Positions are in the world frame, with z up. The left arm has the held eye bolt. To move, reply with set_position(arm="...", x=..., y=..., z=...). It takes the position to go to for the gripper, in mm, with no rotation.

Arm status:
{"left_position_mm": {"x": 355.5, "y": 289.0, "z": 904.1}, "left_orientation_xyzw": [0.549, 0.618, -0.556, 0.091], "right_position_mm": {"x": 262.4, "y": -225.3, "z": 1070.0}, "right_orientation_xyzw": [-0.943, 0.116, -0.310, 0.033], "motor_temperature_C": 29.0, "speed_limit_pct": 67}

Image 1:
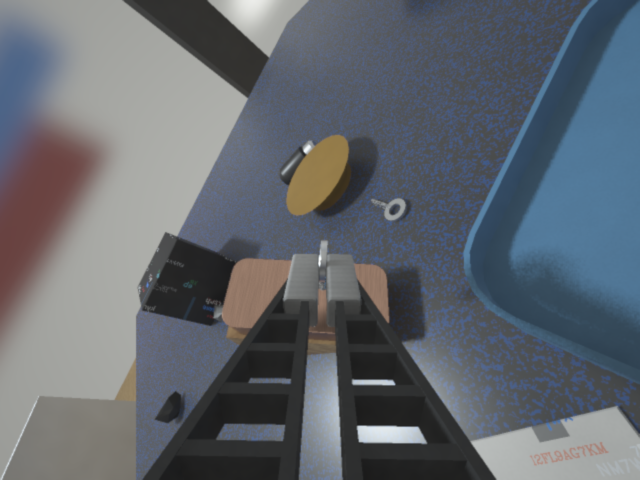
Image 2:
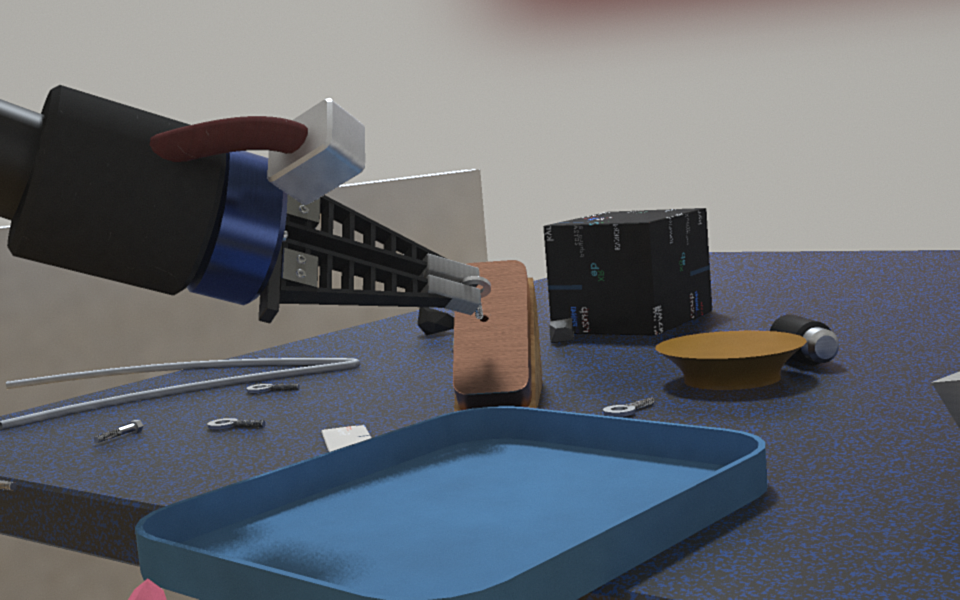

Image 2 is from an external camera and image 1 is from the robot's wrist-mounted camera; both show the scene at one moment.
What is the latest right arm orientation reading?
[-0.943, 0.116, -0.310, 0.033]
